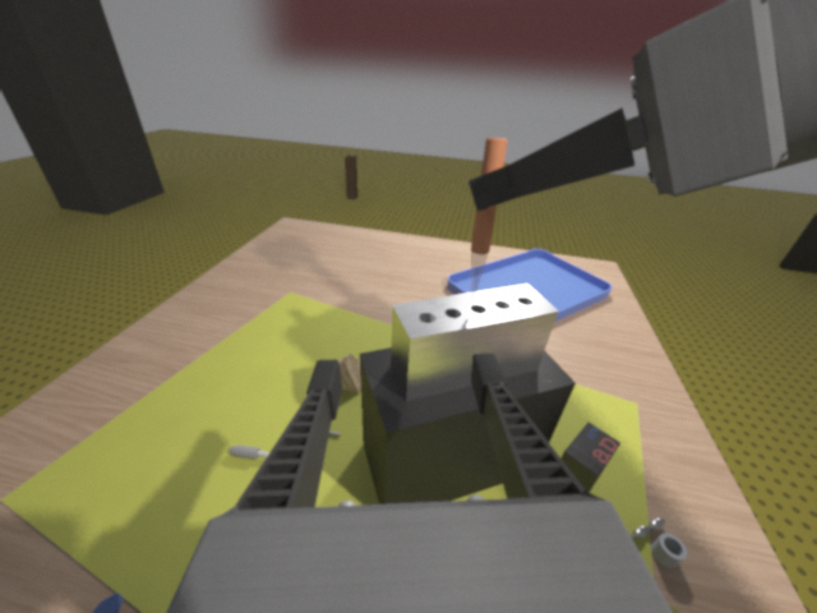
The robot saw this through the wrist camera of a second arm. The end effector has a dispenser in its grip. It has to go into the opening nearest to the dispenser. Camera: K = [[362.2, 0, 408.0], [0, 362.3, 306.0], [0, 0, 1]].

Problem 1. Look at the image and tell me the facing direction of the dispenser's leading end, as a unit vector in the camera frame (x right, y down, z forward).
[-0.06, 0.91, 0.42]

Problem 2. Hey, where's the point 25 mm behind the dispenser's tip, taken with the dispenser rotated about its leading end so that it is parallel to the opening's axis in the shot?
(477, 273)

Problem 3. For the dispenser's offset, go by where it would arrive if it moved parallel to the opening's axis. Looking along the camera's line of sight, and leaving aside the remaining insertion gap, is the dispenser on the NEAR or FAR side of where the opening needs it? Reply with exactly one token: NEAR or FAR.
NEAR

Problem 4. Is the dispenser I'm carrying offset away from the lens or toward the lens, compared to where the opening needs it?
It's offset toward the lens.

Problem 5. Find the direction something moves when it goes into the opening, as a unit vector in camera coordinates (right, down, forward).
[-0.05, 0.82, 0.57]

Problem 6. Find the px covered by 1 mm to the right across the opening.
1.4

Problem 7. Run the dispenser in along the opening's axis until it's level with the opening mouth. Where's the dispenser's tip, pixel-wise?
(470, 311)

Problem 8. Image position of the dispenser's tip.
(471, 304)

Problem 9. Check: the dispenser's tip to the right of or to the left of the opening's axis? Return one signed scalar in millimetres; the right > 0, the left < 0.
-5.0

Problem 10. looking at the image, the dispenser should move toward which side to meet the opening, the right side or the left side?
the right side

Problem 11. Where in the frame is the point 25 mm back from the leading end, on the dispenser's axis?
(477, 270)

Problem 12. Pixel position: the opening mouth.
(478, 309)

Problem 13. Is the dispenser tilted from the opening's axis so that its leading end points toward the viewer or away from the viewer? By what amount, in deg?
10.1° toward

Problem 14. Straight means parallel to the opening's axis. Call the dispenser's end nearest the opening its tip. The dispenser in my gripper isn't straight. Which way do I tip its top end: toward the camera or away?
Toward the camera.
